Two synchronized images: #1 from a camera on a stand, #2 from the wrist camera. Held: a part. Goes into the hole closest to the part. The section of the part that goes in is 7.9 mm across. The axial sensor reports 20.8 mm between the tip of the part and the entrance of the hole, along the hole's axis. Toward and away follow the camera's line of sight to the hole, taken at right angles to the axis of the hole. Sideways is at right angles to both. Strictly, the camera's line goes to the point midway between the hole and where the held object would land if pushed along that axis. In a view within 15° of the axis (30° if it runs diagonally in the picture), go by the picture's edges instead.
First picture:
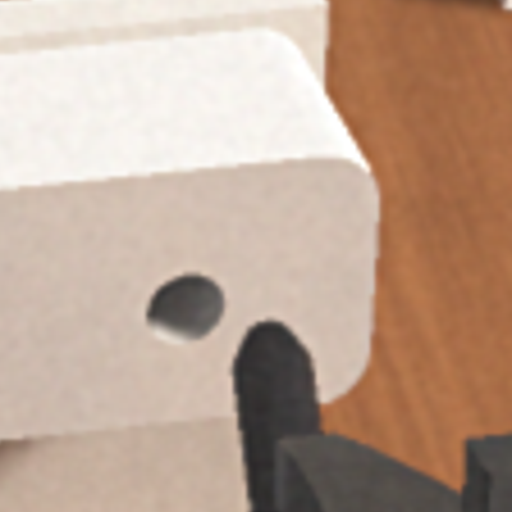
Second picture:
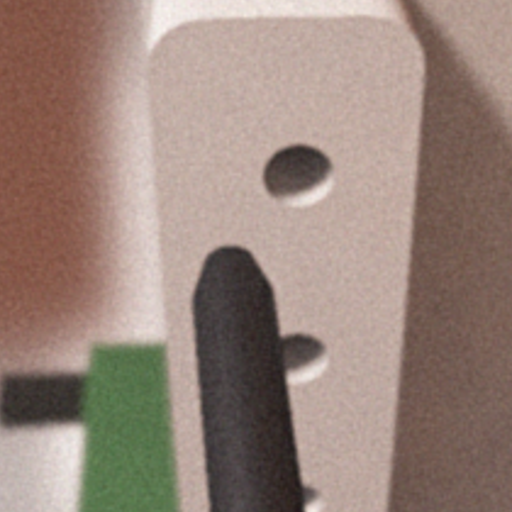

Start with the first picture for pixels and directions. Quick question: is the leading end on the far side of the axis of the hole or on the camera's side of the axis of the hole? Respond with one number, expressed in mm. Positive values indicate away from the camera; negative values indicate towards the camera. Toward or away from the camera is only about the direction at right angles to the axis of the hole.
-6.2
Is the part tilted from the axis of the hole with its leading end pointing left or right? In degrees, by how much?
Right, 11 degrees
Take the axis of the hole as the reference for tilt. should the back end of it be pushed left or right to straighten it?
right
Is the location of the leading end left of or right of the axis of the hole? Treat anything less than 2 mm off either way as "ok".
Right
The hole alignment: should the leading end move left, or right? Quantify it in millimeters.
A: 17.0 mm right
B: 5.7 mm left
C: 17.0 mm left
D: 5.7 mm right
B
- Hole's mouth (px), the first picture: [186, 309]
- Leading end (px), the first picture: [268, 341]
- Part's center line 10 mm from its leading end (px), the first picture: [276, 399]
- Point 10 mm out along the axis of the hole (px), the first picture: [211, 358]
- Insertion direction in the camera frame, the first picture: [-0.16, -0.54, 0.83]
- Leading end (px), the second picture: [229, 263]
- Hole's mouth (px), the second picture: [298, 175]
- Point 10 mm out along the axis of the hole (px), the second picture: [304, 222]
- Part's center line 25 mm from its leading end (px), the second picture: [253, 477]
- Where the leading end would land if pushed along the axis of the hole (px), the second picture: [226, 158]
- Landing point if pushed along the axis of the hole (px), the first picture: [213, 238]
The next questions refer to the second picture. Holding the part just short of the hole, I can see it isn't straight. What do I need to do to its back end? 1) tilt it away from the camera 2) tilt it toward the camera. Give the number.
2
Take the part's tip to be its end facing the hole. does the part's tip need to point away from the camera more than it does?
yes
